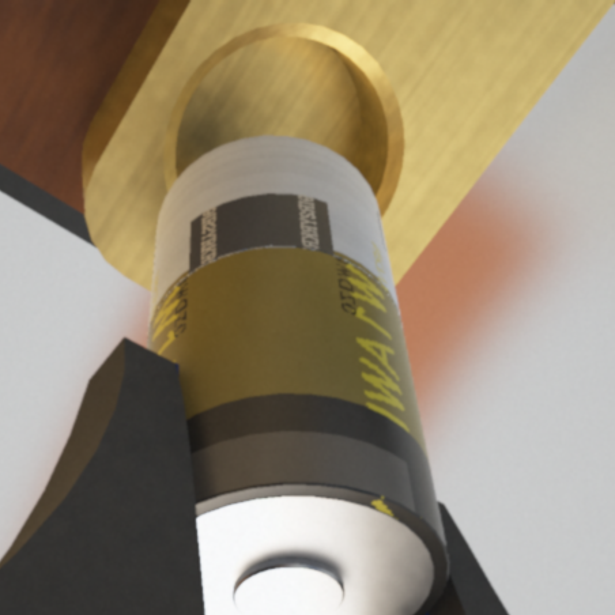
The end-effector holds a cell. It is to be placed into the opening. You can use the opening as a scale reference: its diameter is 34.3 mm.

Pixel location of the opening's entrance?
(286, 161)

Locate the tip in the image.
(268, 240)

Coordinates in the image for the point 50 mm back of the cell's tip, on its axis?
(283, 504)

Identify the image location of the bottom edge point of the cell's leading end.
(266, 327)

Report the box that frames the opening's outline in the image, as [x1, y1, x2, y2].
[177, 38, 392, 267]

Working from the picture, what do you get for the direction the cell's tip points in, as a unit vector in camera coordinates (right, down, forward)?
[-0.02, -0.77, 0.64]

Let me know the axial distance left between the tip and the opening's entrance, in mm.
14 mm

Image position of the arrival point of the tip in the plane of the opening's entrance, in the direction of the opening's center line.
(252, 212)

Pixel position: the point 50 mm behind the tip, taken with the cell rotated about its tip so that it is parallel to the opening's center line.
(362, 402)

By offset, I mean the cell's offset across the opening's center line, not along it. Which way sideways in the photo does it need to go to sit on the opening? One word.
right

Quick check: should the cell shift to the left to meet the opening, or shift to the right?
It should shift to the right.

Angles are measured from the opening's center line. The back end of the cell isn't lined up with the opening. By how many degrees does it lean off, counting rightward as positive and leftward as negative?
-8°

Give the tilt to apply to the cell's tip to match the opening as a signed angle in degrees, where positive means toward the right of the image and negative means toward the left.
-8°

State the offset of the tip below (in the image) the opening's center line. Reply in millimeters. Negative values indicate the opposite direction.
8

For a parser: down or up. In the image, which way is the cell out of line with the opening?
down

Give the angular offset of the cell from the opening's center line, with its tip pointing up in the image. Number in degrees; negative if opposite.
16

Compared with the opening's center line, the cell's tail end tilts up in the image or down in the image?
Down

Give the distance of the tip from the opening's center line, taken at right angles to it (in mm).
9 mm
